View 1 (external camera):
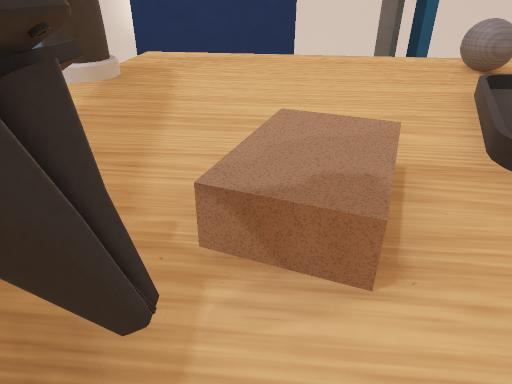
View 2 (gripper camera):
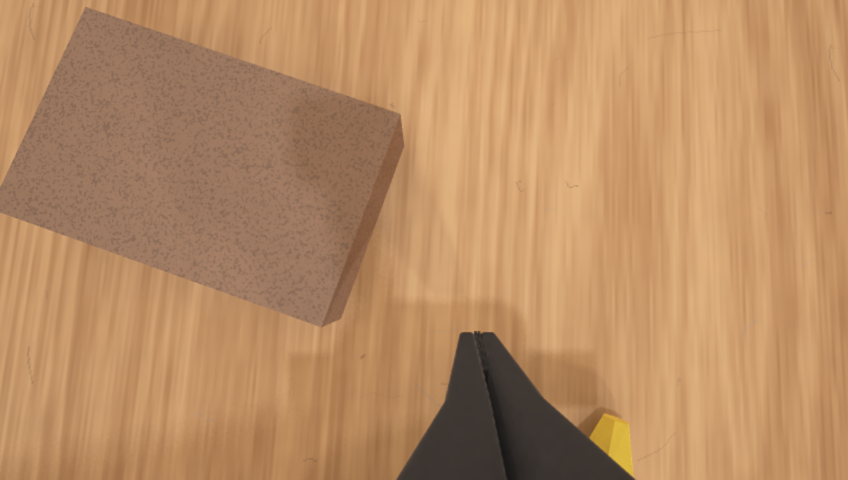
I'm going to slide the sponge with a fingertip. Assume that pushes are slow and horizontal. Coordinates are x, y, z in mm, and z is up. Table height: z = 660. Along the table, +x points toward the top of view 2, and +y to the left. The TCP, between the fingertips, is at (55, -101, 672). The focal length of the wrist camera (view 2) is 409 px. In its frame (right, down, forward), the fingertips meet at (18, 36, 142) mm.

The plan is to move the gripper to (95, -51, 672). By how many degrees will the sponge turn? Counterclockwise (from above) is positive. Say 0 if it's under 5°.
0
